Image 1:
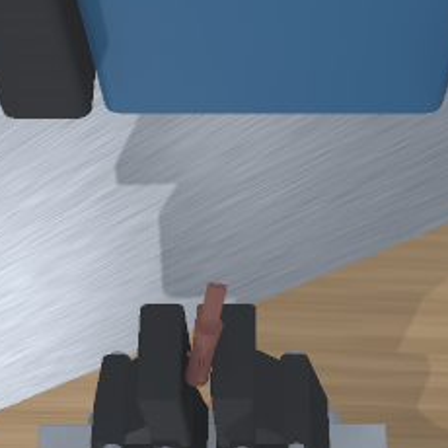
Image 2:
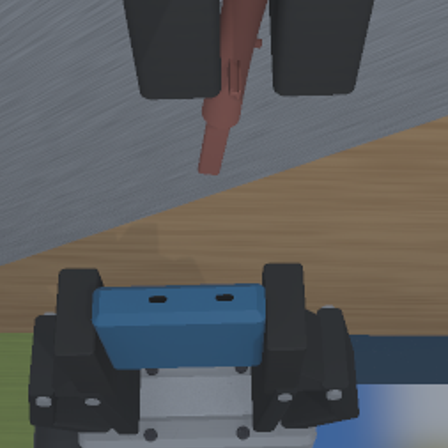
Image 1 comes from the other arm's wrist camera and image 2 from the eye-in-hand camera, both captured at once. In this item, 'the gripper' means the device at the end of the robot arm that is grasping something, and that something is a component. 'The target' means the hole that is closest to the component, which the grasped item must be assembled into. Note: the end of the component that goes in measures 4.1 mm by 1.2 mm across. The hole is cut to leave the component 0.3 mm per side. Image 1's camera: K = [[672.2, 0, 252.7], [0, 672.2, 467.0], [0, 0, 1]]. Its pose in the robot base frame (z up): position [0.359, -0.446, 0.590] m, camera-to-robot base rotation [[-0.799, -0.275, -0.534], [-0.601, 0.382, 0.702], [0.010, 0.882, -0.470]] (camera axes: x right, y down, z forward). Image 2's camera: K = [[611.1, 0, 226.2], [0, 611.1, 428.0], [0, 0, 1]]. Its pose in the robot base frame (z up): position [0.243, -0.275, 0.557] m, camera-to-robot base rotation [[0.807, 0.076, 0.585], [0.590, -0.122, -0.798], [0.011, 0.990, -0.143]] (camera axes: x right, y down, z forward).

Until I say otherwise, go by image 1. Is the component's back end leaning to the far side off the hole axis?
no
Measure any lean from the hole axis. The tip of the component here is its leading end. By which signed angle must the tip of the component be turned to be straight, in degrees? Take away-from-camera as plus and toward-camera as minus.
-2°
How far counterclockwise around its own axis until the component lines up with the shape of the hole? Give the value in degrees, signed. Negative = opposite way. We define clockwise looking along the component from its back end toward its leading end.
0
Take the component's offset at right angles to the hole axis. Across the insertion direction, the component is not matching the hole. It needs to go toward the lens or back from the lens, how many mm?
Back from the lens, 1.0 mm.
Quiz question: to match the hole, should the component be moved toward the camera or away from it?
Away from it
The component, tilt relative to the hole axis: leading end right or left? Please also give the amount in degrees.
right, 11°
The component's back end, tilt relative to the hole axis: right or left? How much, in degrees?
left, 11°
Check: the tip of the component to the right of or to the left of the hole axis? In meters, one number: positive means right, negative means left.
0.0019
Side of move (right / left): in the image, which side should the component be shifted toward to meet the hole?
Left
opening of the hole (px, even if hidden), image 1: (186, 92)
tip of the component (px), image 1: (217, 285)
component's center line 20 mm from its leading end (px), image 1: (205, 338)
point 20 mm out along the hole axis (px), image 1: (197, 193)
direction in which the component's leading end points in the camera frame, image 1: [0.18, -0.35, -0.92]
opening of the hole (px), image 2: (224, 297)
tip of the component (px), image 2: (208, 171)
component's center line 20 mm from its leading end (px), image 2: (226, 84)
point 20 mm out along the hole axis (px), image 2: (222, 251)
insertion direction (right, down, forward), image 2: [0.02, 0.32, 0.95]
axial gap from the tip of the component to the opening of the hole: 0.0460 m
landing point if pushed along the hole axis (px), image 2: (216, 300)
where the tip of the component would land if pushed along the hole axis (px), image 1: (200, 96)
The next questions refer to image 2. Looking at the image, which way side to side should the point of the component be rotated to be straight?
Right
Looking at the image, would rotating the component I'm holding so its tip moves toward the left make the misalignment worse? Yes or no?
Yes
